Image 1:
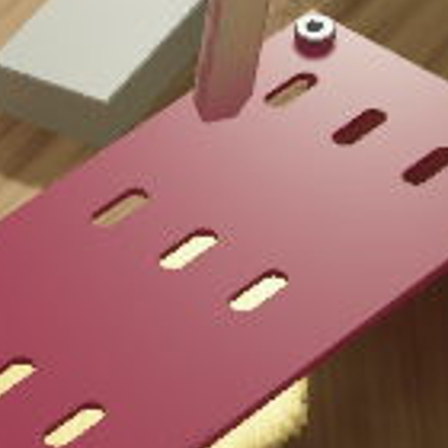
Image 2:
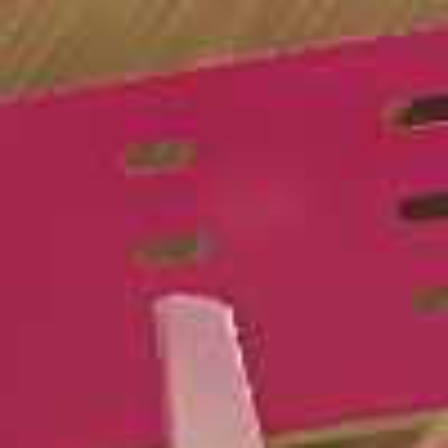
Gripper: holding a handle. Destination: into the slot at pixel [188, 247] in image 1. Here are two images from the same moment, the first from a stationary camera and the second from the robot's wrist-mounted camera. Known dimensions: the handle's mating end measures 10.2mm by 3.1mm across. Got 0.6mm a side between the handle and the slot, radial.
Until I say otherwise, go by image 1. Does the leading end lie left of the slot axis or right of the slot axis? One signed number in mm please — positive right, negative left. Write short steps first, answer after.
Leading end at (218, 116), slot at (188, 247)
Gap along the axis ≈ 24.5 mm
Pushed straight in, it lands at (220, 241)
Its miss has a component of 32.4 px right
Scale that way ≈ 6.5 px/mm
Offset = 32.4 / 6.5 = 5.0 mm
Answer: 5.0
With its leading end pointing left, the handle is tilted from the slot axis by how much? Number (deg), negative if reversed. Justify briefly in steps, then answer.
Leading end at (218, 116)
10 mm back along its center line: (228, 63)
If it were straight, that would be at (218, 64)
The difference has a component of 10.3 px right
At about 6.71 px/mm, that's 10.3 / 6.71 = 1.5 mm
Its rear end leans asin(1.5 / 10) = 9° that way, so its leading end points left
Answer: 9
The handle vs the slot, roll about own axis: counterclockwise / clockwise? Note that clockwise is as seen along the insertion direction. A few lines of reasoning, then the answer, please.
Across its leading end, its midline runs from (201, 120) to (236, 112)
Matched to the slot, that would run from (205, 124) to (232, 109)
So it's rolled about 18° clockwise
Answer: Clockwise
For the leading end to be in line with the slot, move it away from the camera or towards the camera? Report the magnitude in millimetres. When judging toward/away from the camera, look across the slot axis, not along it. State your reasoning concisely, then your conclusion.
Image 1: leading end at (218, 116), slot at (188, 247)
Image 2: leading end at (190, 302), slot at (172, 250)
Let g be the gap along the axis, d the offset away from image 1's camera, and s the offset to the right in image 1
s ≈ 5.0 mm
In image 1 it looks 19.6 mm out along the axis: 0.76 g + 0.65 d = 19.6
In image 2 it looks 5.3 mm out along the axis: 0.23 g - 0.95 d + 0.2 s = 5.3
Solving: g = 24.6 mm, d = 1.4 mm
Answer: 1.4 mm towards
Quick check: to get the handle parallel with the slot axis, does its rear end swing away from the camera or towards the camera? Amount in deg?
2 degrees towards
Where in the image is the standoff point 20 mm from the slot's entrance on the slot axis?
(186, 146)
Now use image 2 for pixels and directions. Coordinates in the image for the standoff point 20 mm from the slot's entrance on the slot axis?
(158, 281)
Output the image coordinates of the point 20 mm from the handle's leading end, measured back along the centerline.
(199, 354)
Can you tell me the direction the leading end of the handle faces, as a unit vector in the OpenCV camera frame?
[-0.10, -0.23, 0.97]
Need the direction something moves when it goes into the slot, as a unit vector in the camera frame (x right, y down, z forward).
[0.04, -0.16, 0.99]
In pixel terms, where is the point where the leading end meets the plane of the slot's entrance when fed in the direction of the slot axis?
(204, 261)
